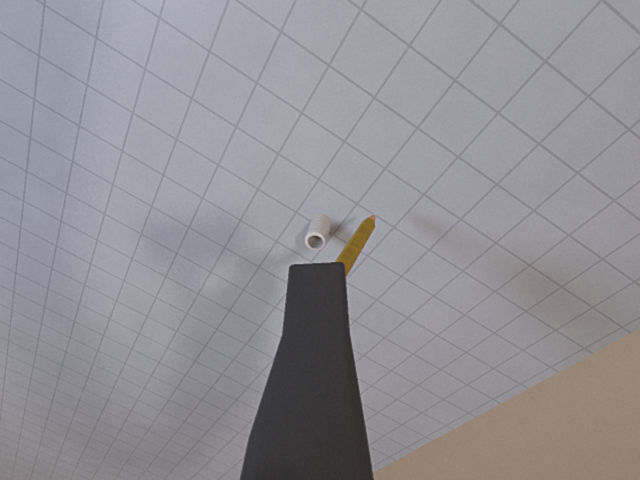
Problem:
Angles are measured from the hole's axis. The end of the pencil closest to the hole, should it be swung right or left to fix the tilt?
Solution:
It should be swung left.
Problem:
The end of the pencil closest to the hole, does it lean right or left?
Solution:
It leans right.
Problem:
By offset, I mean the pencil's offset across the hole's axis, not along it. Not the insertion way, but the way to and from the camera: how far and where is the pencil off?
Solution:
29.2 mm too close to the camera
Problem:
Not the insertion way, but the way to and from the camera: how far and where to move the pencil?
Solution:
29.2 mm farther from the camera
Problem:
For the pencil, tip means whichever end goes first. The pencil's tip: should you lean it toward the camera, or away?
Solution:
toward
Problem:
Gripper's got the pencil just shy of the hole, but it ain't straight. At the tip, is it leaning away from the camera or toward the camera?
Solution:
Away
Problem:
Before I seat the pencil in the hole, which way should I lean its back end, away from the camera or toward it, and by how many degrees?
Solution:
Away from the camera, by 8 degrees.
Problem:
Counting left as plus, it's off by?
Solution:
-34.4 mm
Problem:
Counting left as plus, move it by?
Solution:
34.4 mm
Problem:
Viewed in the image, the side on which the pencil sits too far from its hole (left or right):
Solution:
Right
